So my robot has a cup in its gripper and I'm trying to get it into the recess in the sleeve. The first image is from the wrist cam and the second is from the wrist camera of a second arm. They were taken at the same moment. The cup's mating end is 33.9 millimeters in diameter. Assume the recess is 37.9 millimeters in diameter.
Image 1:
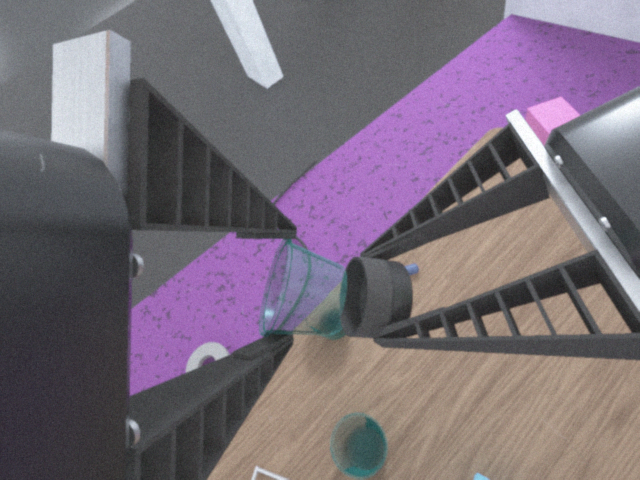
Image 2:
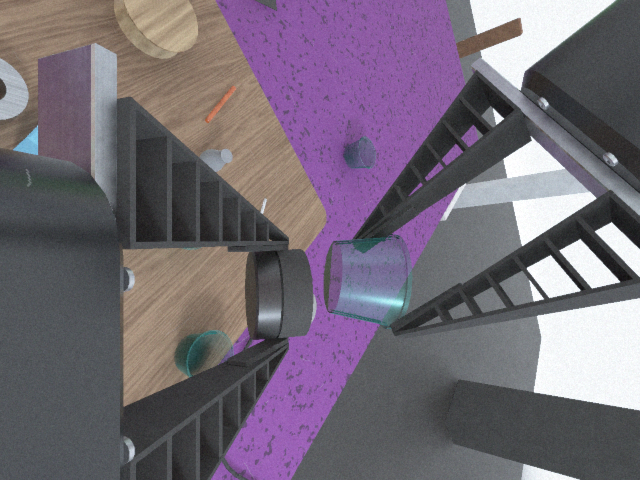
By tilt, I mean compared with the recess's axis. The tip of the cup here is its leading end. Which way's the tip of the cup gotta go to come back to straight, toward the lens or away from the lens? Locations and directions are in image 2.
Toward
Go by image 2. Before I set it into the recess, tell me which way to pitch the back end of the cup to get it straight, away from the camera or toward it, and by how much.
Away from the camera by 4.9°
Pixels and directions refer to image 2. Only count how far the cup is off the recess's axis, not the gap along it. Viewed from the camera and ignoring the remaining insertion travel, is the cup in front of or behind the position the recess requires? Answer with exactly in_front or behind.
in_front
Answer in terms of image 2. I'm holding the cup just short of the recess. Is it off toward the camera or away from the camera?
It's off toward the camera.
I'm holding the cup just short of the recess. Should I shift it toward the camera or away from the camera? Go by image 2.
I should shift it away from the camera.
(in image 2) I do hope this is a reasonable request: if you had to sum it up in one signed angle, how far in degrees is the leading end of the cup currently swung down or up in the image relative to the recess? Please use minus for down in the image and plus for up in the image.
+6.0°
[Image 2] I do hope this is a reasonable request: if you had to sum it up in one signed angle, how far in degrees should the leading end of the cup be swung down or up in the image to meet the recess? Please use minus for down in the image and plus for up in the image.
-6.0°
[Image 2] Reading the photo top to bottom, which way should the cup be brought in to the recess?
Toward the bottom
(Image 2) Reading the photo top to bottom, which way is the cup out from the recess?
Toward the top
